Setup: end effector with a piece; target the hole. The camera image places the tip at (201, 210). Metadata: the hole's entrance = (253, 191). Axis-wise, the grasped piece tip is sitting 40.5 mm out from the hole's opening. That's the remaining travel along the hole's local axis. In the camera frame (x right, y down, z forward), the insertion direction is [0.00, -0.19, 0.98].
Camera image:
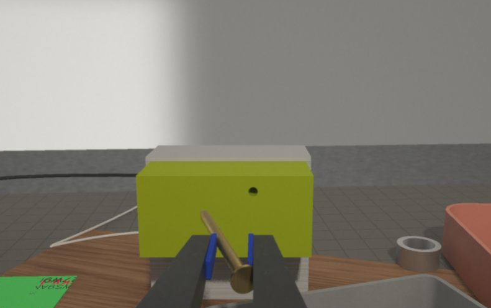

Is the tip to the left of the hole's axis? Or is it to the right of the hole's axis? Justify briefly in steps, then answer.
Tip at (201, 210), hole at (253, 191)
Gap along the axis ≈ 40.5 mm
Pushed straight in, it lands at (210, 184)
Its miss has a component of 43.1 px left
Scale that way ≈ 2.09 px/mm
Offset = 43.1 / 2.09 = 20.6 mm
Answer: left
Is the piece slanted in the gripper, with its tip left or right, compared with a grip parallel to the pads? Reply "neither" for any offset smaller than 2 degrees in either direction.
left
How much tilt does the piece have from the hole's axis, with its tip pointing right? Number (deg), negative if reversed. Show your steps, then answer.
Tip at (201, 210)
50 mm back along its center line: (240, 272)
If it were straight, that would be at (183, 263)
The difference has a component of 58.1 px right
At about 3.37 px/mm, that's 58.1 / 3.37 = 17.2 mm
Its back end leans asin(17.2 / 50) = 20° that way, so its tip points left
Answer: -20
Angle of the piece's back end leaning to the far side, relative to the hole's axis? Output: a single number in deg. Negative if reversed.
2
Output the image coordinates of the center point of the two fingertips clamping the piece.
(232, 241)
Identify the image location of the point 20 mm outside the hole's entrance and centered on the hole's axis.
(253, 204)
